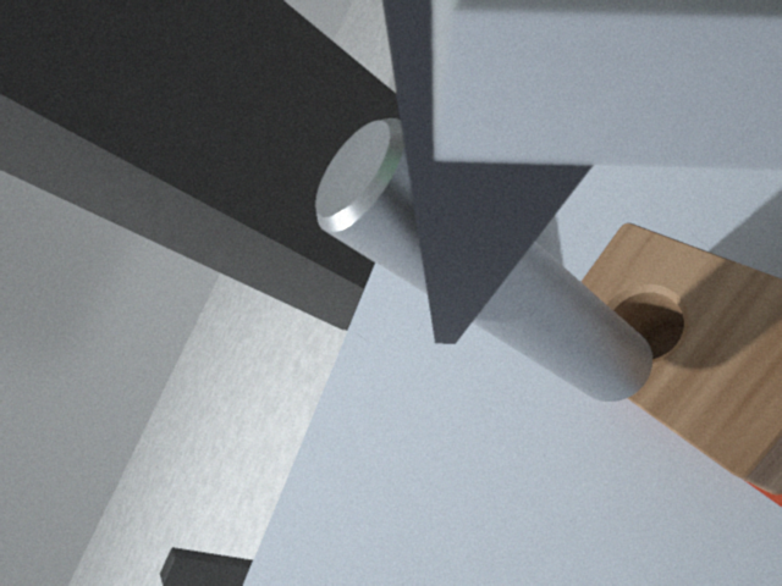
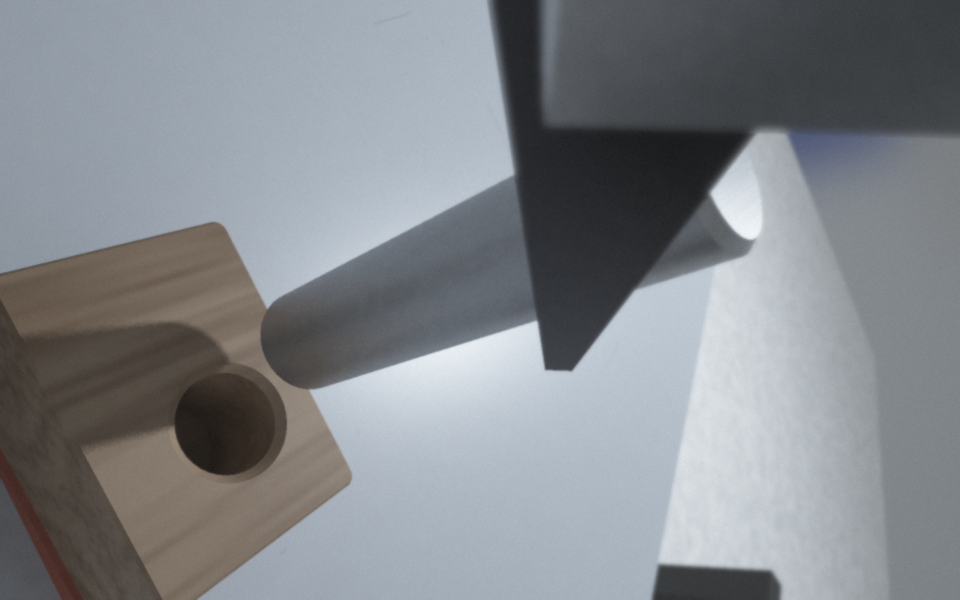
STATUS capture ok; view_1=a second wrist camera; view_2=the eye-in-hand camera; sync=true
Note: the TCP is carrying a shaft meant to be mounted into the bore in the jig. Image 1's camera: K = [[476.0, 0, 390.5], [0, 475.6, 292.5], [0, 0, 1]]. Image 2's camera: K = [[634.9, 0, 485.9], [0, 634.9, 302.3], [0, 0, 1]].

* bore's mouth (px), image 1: (641, 323)
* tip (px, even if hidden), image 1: (613, 365)
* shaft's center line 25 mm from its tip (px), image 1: (570, 333)
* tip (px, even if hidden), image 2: (303, 341)
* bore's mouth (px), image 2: (231, 421)
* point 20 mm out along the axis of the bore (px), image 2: (277, 401)
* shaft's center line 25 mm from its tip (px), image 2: (369, 314)
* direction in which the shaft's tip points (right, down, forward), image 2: [-0.71, 0.26, 0.65]
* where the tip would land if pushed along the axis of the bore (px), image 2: (269, 359)
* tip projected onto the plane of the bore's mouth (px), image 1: (634, 378)

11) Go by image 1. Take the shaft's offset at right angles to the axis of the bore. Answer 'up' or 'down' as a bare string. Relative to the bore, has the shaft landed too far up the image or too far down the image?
down

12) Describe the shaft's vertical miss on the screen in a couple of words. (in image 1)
Too far down

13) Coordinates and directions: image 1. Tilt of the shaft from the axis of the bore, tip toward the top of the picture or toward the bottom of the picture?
down

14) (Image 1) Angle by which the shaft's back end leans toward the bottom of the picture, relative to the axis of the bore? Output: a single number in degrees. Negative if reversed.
-4

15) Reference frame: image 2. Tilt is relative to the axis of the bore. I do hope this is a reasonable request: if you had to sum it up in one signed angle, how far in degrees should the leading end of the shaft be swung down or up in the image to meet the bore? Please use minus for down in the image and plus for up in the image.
-3°

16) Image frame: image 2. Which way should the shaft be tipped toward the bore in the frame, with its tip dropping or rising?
dropping
